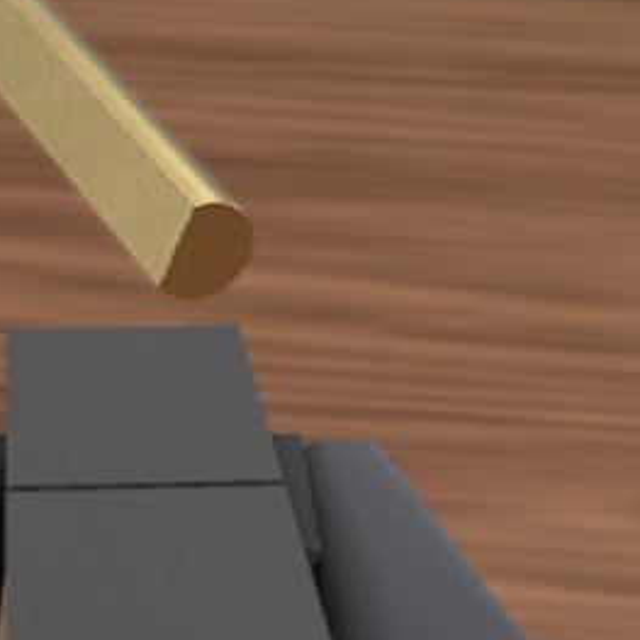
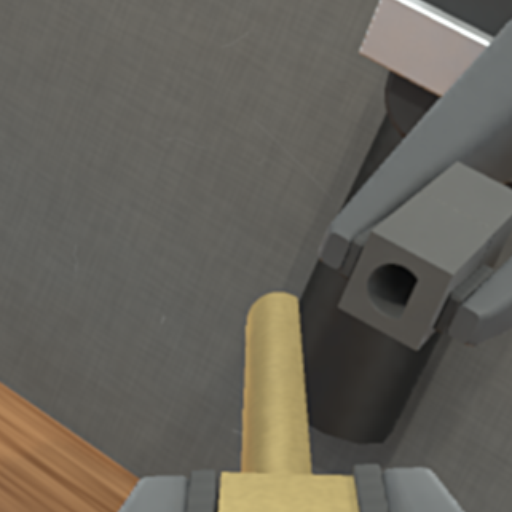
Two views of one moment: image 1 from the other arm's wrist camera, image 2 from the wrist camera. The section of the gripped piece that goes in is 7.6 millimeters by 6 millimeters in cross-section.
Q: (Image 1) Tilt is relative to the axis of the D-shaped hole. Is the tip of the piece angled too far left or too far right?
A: Too far right

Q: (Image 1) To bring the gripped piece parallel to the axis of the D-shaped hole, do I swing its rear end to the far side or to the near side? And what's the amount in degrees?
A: 17° to the far side

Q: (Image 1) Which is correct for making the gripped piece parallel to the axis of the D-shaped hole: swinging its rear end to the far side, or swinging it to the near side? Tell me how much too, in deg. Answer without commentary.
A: 17° to the far side

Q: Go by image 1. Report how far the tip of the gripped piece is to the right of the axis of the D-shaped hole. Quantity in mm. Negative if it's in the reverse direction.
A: +7

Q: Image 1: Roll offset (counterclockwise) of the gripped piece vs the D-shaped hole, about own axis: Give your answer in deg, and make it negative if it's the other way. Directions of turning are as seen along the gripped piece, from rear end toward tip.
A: +21

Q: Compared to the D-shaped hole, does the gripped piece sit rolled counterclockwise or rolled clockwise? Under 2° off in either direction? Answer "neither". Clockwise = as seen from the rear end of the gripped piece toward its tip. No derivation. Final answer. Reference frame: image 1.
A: counterclockwise

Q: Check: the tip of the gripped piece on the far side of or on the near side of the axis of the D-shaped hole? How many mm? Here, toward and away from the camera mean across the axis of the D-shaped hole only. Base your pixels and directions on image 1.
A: 0 mm
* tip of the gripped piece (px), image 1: [203, 251]
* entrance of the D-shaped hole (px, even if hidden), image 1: [123, 434]
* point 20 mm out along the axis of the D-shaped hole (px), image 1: [107, 312]
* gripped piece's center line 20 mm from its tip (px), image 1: [88, 120]
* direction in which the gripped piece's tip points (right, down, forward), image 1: [0.40, 0.47, -0.79]
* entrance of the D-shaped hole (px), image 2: [394, 291]
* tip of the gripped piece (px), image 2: [278, 322]
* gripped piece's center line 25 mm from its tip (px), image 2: [280, 392]
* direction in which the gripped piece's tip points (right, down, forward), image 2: [0.01, -0.29, 0.96]
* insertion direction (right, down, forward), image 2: [0.41, -0.33, 0.85]
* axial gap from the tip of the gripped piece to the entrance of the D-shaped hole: 27 mm
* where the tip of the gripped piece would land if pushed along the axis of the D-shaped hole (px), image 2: [356, 257]
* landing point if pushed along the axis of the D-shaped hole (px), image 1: [244, 402]

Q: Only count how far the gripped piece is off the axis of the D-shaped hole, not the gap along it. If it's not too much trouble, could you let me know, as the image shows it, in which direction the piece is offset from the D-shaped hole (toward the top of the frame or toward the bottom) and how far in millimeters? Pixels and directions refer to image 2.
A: Toward the top of the frame, 4 mm

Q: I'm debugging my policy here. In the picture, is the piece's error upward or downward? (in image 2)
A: Upward
